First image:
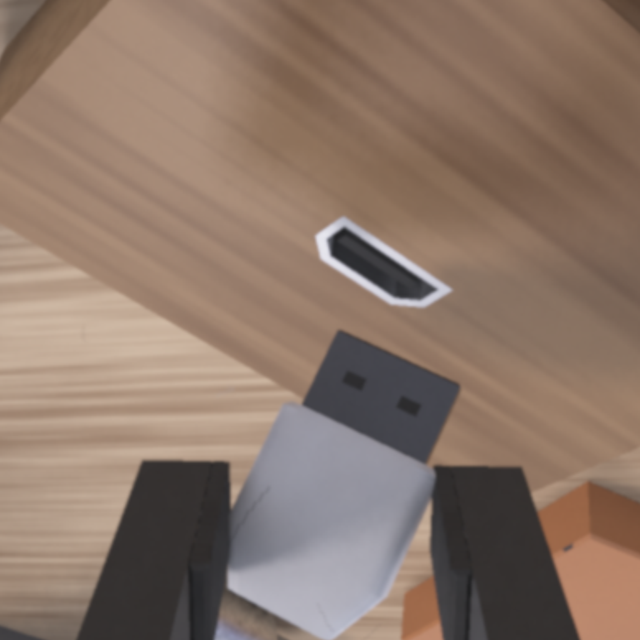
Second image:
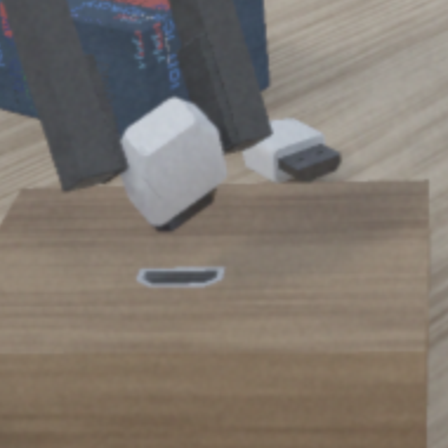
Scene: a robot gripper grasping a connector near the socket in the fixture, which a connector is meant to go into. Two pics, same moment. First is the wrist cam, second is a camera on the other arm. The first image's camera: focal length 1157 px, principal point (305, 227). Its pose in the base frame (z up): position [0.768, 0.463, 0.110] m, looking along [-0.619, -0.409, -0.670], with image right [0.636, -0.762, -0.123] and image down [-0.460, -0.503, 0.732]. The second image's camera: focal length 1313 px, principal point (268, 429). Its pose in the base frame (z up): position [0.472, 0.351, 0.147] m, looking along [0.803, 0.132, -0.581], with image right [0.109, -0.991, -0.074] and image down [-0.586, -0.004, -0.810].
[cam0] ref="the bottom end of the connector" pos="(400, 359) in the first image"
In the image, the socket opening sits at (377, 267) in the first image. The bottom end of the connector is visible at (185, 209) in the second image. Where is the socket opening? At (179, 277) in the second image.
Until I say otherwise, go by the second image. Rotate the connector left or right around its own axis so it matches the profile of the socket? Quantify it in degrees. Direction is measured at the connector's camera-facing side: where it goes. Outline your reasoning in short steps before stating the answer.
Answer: Across its tip, its midline runs from (155, 231) to (215, 188)
Matched to the socket, that would run from (149, 209) to (222, 210)
So it's rolled about 41° right
Answer: left, 41°
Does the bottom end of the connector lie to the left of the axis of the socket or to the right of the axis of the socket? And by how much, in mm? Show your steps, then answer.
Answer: Tip at (185, 209), socket at (179, 277)
Gap along the axis ≈ 12.9 mm
Pushed straight in, it lands at (193, 270)
Its miss has a component of 14.3 px right
Scale that way ≈ 5.19 px/mm
Offset = 14.3 / 5.19 = 2.8 mm
Answer: right, 2.8 mm
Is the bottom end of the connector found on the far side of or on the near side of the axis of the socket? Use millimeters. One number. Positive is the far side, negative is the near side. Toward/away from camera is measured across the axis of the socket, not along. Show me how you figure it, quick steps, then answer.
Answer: The second image: tip at (185, 209), socket at (179, 277)
The first image: tip at (400, 359), socket at (377, 267)
Let g be the gap along the axis, d the offset away from the second image's camera, and s the offset to the right in the second image
s ≈ 2.7 mm
In the second image it looks 12.3 mm out along the axis: 0.88 g + 0.48 d = 12.3
In the first image it looks 9.3 mm out along the axis: 0.76 g - 0.58 d + 0.28 s = 9.3
Solving: g = 12.8 mm, d = 2.1 mm
Answer: +2.1
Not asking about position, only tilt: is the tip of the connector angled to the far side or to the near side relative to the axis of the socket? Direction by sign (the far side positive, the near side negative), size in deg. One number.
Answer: +34
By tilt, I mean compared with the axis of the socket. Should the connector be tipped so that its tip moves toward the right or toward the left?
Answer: Its tip should move toward the left.
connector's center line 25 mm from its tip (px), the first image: (295, 582)
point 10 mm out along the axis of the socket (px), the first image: (370, 338)
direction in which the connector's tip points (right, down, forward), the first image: [0.44, -0.88, 0.19]
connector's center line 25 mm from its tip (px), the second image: (163, 137)
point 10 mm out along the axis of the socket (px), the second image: (173, 230)
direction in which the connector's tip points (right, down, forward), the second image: [0.09, 0.34, 0.94]
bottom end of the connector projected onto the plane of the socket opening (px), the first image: (408, 267)
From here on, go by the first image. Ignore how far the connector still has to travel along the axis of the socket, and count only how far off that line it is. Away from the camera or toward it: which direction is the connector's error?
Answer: Toward the camera.
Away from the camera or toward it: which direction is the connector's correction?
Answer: Away from the camera.
